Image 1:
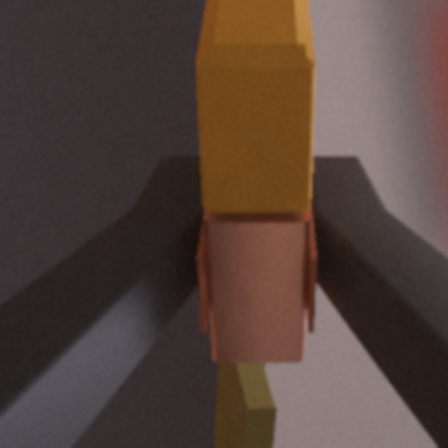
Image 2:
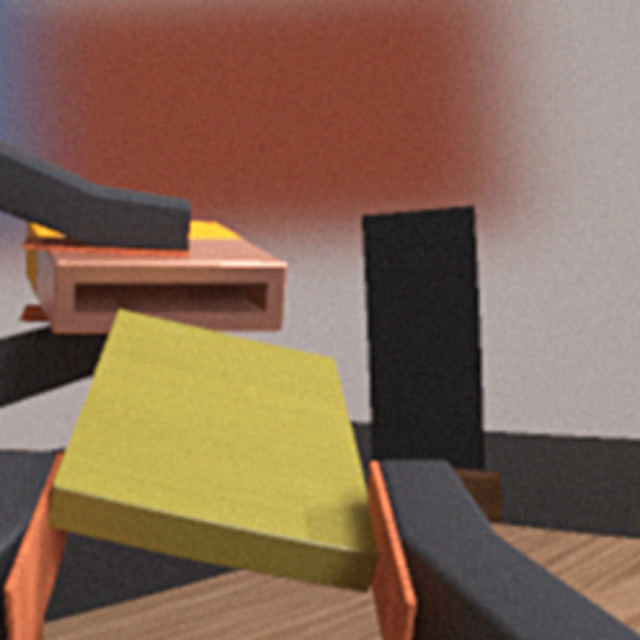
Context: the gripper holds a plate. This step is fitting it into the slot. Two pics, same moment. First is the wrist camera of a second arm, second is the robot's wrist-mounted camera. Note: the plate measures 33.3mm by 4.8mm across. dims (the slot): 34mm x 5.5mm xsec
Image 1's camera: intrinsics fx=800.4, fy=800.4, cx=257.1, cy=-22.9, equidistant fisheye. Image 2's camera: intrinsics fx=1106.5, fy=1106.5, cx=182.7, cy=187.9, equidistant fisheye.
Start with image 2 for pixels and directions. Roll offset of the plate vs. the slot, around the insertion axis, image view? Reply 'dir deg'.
cw 9.3
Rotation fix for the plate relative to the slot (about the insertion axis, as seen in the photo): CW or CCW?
CCW
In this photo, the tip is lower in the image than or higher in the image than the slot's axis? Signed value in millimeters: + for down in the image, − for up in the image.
2.6
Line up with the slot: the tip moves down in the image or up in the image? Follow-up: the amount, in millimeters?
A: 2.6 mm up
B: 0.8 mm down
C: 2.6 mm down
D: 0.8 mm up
A
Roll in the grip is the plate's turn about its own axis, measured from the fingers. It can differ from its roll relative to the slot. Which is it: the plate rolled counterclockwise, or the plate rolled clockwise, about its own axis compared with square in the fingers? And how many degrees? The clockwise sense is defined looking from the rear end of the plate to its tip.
Clockwise, 11.8°
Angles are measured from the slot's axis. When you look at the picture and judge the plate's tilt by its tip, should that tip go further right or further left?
The tip should go further left.
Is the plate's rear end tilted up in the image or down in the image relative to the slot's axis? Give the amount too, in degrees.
Down, 2.8°
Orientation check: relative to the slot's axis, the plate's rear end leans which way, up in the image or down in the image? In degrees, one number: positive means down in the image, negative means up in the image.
2.8
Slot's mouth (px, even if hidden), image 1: [259, 264]
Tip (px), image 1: [246, 353]
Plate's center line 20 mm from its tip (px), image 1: [240, 439]
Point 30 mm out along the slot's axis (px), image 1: [260, 384]
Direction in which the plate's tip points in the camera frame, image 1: [0.06, -0.99, -0.10]
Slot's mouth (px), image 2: [172, 298]
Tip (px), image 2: [223, 348]
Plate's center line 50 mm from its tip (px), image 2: [216, 493]
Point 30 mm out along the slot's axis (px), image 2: [219, 343]
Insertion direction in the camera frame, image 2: [-0.24, -0.12, 0.96]
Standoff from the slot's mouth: 24.2 mm
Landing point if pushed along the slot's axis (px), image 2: [185, 312]
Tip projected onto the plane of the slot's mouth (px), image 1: [244, 254]
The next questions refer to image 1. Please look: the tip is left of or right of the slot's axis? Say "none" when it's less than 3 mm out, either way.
none
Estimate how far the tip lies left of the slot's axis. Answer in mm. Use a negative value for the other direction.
2.4
